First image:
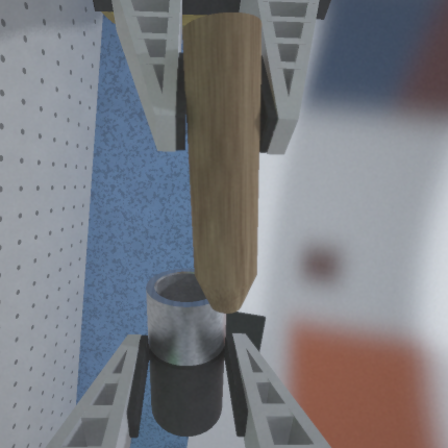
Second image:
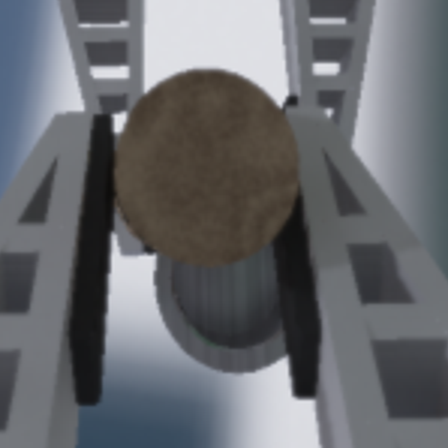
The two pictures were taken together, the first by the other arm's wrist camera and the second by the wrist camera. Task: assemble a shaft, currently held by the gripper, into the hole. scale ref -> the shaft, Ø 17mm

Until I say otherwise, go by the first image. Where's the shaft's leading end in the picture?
[225, 304]
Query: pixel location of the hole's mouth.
[186, 285]
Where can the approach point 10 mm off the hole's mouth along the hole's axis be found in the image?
[186, 256]
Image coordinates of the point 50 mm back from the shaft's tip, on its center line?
[222, 116]
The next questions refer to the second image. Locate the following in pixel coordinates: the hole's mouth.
[236, 275]
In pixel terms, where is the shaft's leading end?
[165, 190]
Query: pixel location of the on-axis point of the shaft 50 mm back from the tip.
[191, 173]
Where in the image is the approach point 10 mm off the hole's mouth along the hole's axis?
[242, 279]
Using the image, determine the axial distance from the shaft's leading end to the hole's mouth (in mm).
0 mm
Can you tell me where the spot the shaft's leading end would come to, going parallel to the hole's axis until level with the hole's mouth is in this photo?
[165, 190]
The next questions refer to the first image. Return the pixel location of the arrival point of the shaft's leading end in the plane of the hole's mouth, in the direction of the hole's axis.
[225, 305]
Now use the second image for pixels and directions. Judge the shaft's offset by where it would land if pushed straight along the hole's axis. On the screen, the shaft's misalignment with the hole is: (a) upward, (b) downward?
(a) upward
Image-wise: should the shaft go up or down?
Down
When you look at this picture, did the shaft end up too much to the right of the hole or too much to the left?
left
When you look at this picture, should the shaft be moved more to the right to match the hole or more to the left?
right
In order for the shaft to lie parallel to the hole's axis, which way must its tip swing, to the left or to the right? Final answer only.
Right
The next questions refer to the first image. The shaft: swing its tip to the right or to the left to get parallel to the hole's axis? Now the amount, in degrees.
Left, 3°
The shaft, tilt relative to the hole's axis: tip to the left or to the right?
Right
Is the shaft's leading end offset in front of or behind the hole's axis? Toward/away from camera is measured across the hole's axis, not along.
In front
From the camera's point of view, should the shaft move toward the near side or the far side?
Toward the far side.
